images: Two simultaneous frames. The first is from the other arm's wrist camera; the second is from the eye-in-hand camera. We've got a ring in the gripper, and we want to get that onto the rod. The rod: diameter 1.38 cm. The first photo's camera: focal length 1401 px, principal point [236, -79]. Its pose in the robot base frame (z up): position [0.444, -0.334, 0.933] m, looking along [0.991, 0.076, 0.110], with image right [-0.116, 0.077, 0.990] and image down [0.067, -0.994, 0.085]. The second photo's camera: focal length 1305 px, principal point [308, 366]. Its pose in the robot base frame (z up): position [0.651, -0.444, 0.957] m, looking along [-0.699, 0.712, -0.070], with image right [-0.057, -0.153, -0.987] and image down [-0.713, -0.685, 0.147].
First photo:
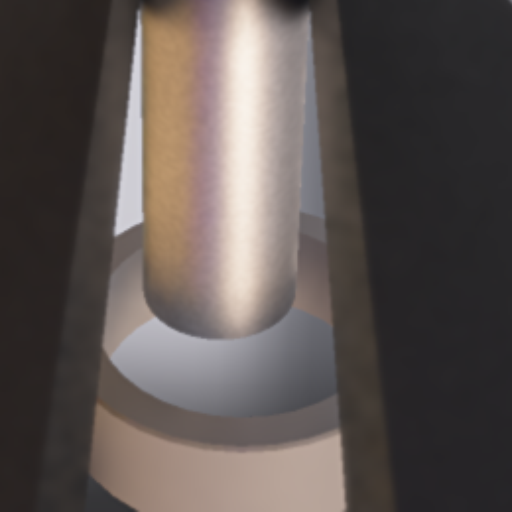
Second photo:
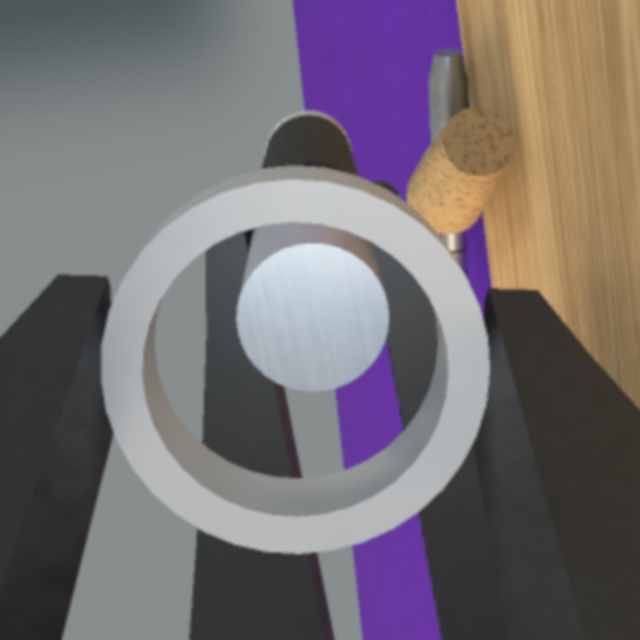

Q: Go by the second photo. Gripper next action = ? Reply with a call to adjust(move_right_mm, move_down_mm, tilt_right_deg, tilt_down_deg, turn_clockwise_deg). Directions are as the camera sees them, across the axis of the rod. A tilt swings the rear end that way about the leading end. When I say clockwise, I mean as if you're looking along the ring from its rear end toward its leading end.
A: adjust(1.5, -2.2, 0, 0, 0)
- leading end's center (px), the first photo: [240, 311]
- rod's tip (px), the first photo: [219, 287]
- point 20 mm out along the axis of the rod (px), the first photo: [216, 453]
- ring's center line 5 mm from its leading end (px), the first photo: [239, 354]
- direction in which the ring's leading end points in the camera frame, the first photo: [0.02, -0.91, -0.42]
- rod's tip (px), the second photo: [312, 318]
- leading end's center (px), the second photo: [296, 345]
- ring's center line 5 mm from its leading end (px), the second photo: [295, 360]
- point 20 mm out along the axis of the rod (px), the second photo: [314, 381]
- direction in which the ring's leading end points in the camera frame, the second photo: [0.00, -0.27, 0.96]
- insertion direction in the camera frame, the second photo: [0.00, -0.27, 0.96]
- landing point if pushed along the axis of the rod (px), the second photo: [296, 342]
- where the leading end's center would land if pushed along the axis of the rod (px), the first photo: [240, 301]
